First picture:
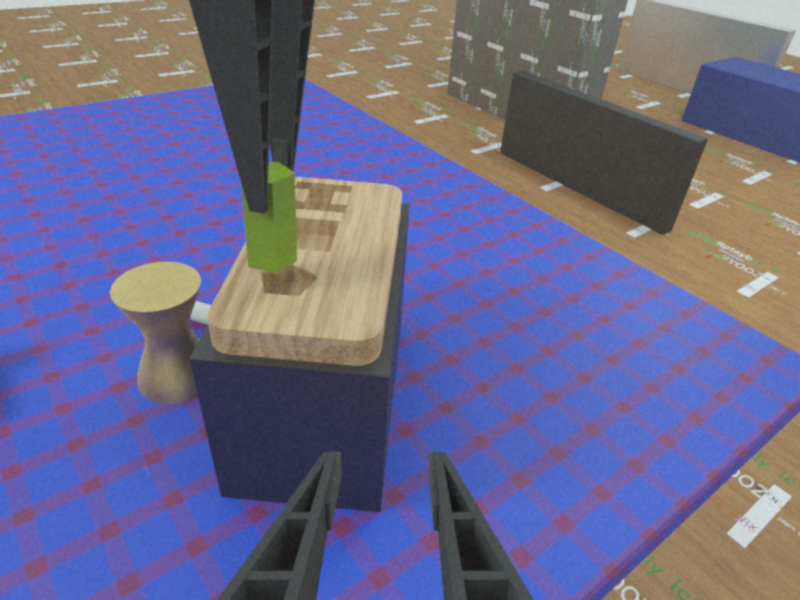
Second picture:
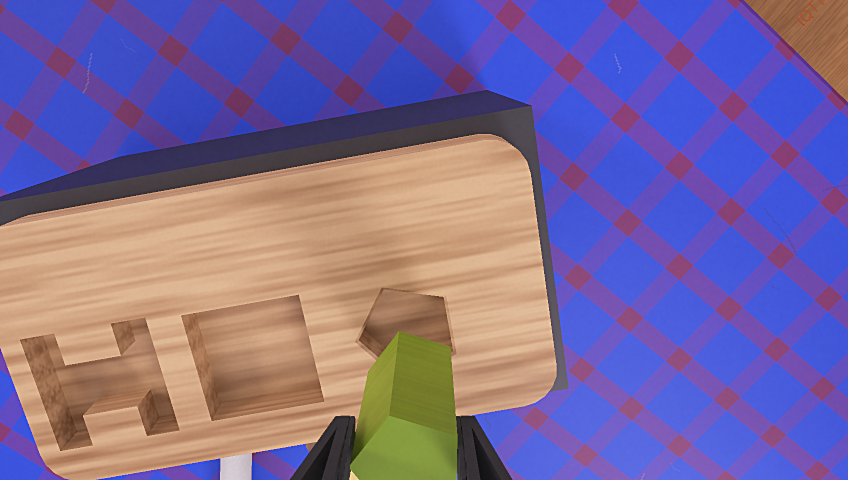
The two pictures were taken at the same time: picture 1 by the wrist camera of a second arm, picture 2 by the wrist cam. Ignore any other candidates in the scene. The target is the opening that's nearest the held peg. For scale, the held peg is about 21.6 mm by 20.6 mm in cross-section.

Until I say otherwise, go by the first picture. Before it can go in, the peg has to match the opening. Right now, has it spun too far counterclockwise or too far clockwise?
clockwise
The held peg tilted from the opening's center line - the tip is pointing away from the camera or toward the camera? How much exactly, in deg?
1 degree toward
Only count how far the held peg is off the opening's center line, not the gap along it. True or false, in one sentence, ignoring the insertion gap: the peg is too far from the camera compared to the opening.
True, it is too far from the camera.
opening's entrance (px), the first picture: (286, 279)
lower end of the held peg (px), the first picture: (271, 260)
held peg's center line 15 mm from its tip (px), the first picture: (269, 230)
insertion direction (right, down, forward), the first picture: [-0.06, 0.79, 0.61]
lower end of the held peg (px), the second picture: (413, 371)
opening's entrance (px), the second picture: (408, 332)
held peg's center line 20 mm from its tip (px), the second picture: (411, 410)
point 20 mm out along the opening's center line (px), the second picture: (408, 366)
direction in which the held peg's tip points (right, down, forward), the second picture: [0.01, -0.24, 0.97]
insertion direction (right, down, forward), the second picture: [-0.03, -0.26, 0.97]
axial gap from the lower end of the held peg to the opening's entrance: 10.1 mm
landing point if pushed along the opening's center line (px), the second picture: (413, 354)
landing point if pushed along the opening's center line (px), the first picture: (273, 278)
